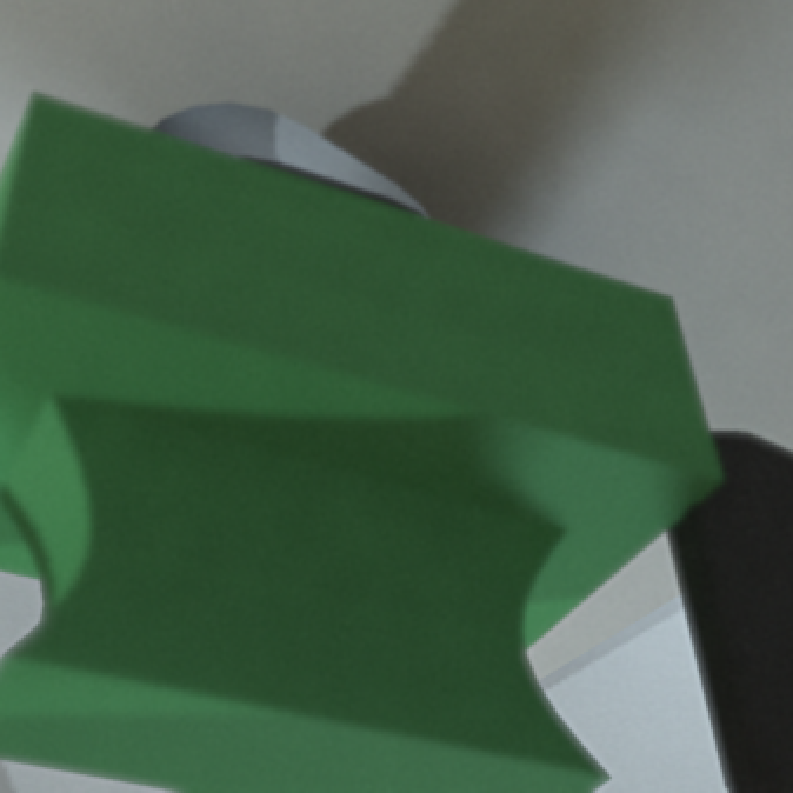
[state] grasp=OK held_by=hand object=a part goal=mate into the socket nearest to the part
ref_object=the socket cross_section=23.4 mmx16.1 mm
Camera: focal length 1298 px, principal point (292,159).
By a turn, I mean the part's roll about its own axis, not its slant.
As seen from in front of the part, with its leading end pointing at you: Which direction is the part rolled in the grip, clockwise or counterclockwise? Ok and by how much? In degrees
Counterclockwise, 23°
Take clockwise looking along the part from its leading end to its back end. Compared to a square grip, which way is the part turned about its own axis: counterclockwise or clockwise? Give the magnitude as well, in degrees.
Counterclockwise, 23°
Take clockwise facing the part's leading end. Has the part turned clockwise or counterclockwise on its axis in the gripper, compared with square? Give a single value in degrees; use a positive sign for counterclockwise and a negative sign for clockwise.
23
